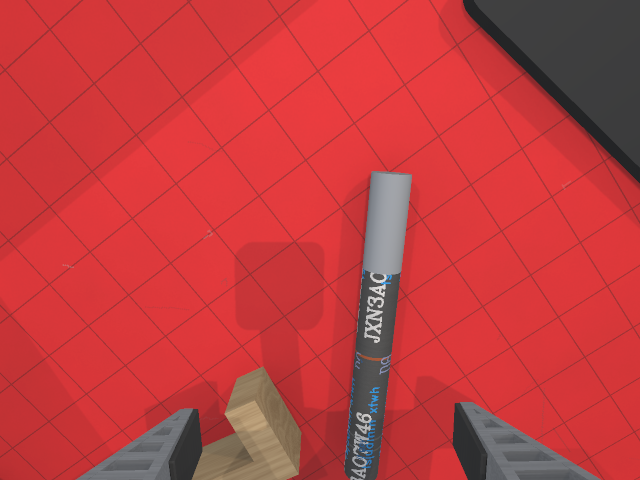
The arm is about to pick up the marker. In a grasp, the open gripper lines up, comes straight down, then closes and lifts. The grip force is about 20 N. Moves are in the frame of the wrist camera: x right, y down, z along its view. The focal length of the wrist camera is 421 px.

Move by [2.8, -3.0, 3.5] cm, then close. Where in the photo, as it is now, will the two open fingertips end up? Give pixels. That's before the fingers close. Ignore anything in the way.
[286, 326] and [491, 321]

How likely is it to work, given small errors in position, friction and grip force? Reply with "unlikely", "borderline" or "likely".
likely

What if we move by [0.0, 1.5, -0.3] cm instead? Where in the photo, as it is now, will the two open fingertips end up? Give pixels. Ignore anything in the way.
[198, 477] and [456, 471]

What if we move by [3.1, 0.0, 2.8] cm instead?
[292, 400] and [505, 395]

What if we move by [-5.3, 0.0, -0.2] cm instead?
[49, 431] and [303, 425]
